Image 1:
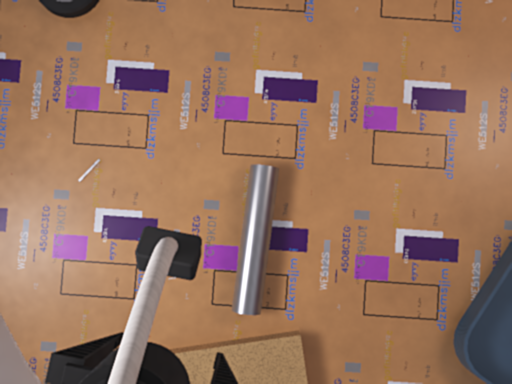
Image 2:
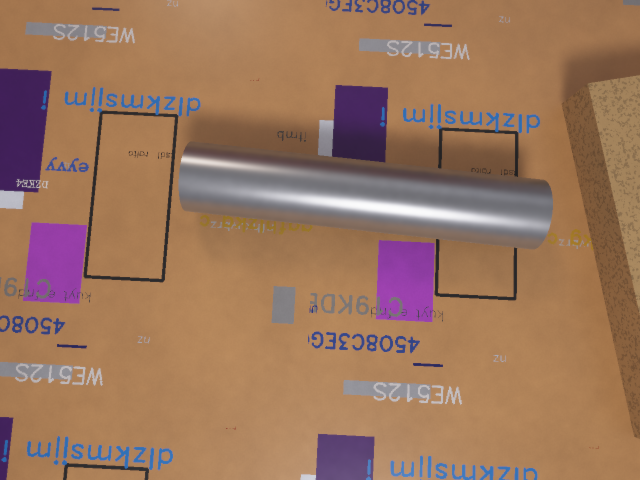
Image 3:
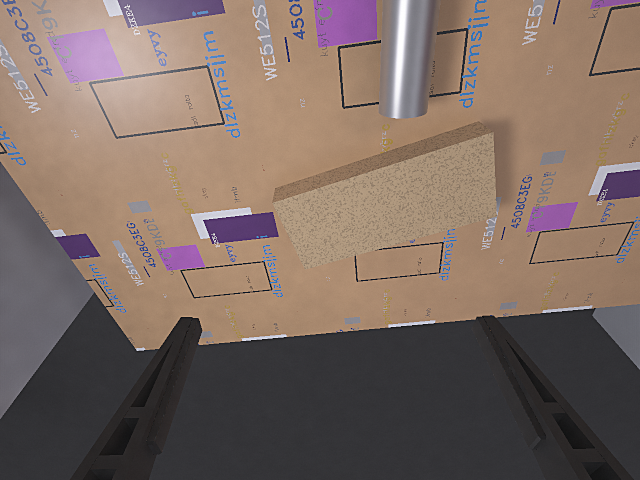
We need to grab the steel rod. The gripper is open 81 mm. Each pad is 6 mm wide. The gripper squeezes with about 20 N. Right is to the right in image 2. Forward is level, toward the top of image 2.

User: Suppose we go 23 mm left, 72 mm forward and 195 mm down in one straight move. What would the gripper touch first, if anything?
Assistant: Nothing
